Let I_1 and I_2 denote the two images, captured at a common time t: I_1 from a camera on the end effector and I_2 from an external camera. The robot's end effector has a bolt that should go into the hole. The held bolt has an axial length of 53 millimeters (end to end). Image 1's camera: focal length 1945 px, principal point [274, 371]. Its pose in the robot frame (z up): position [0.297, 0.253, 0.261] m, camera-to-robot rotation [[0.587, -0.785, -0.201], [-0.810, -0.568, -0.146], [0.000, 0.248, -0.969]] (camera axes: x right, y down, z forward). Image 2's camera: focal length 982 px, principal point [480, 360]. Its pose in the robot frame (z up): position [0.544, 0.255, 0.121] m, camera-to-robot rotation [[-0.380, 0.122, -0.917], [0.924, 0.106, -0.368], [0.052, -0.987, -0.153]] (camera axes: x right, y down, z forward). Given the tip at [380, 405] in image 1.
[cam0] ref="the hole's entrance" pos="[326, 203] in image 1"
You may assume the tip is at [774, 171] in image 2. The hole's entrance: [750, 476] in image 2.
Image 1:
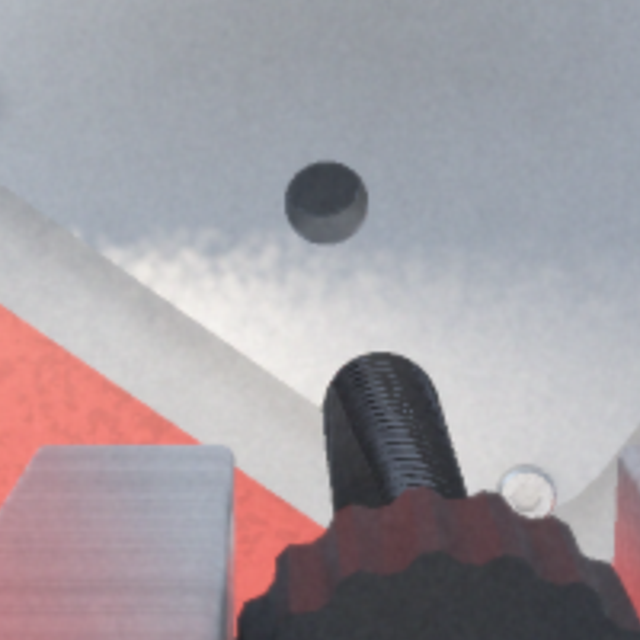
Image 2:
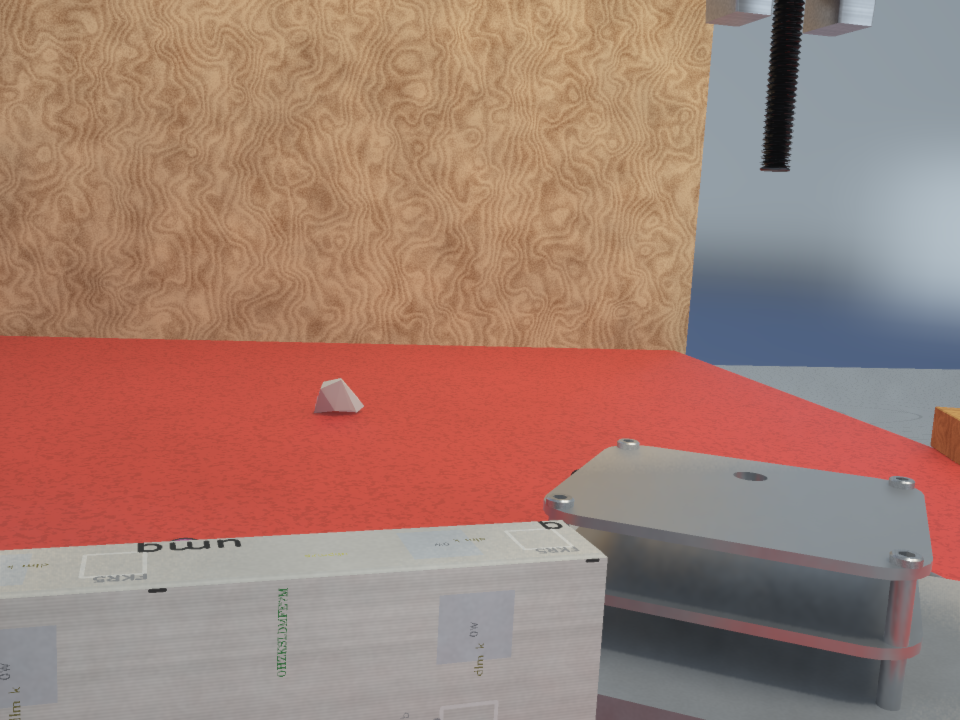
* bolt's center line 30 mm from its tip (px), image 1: [412, 565]
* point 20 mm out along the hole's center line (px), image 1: [331, 236]
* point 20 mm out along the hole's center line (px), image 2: [757, 404]
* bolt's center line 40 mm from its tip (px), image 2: [788, 11]
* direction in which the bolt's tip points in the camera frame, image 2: [-0.05, 0.99, 0.14]
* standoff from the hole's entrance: 82.3 mm
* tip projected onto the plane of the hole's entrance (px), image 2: [745, 476]
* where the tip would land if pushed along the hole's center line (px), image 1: [340, 204]
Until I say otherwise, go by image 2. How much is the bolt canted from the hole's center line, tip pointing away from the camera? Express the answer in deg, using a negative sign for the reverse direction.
-1
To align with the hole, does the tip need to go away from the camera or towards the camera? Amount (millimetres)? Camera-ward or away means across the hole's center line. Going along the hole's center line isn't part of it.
away, 0.7 mm
